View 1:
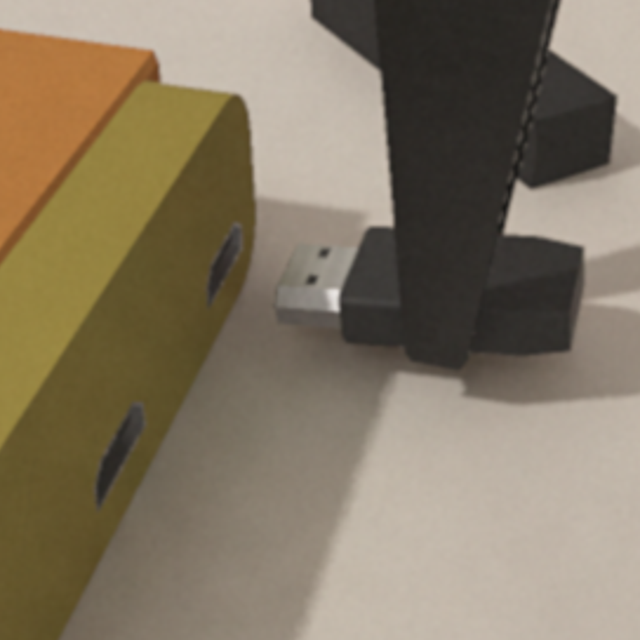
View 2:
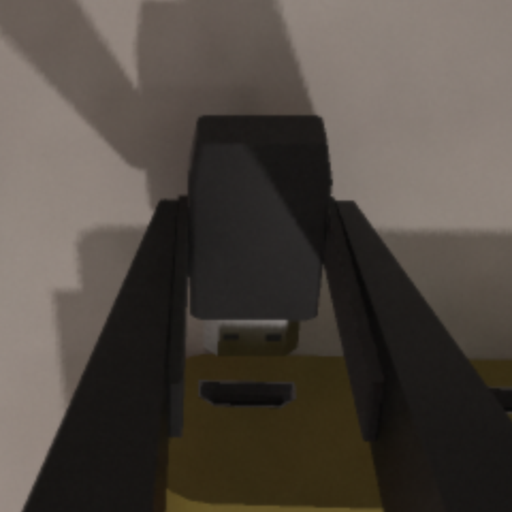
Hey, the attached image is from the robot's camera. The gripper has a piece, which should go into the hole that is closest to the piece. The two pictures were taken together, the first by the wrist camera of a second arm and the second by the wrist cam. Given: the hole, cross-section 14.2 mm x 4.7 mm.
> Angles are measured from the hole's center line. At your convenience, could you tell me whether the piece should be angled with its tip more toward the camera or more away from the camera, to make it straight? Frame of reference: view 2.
Toward

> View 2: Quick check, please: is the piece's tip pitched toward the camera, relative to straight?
No

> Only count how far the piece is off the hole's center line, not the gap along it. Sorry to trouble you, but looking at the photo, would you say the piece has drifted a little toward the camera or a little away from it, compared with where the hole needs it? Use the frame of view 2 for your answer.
away

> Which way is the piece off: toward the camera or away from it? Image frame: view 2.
Away from the camera, 1.2 mm.
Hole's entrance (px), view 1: [224, 260]
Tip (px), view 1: [288, 278]
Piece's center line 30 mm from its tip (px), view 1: [513, 293]
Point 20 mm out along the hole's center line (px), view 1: [373, 282]
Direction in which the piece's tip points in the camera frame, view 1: [-0.99, -0.08, 0.10]
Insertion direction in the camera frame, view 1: [-0.99, -0.15, 0.04]
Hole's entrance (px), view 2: [246, 394]
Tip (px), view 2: [250, 346]
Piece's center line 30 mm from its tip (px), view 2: [258, 184]
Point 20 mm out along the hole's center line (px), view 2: [251, 291]
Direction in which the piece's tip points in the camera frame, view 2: [0.02, 0.80, 0.59]
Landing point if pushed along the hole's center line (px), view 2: [248, 388]
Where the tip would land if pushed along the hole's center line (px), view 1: [224, 268]
